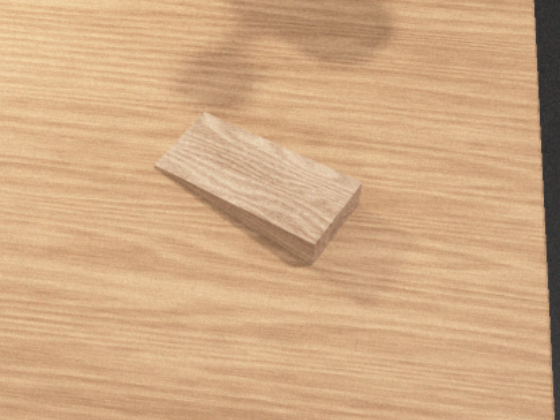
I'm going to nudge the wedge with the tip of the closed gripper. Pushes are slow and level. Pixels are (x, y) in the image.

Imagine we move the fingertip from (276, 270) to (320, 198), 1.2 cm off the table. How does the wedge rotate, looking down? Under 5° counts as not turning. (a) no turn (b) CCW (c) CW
b
